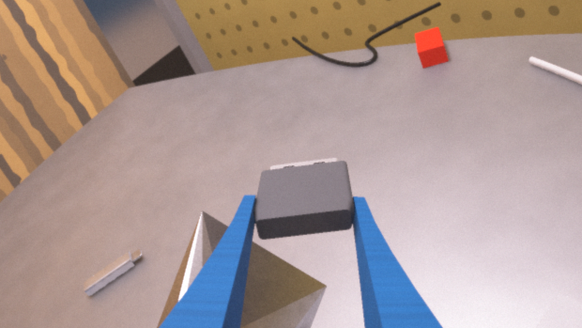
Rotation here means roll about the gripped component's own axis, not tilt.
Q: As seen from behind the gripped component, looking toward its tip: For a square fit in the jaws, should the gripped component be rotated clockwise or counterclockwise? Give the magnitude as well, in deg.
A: 9 degrees clockwise
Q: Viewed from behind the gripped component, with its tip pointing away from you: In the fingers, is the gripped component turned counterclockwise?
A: Yes
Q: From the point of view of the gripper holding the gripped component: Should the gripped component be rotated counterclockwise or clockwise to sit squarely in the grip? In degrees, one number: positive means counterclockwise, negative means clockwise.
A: -9
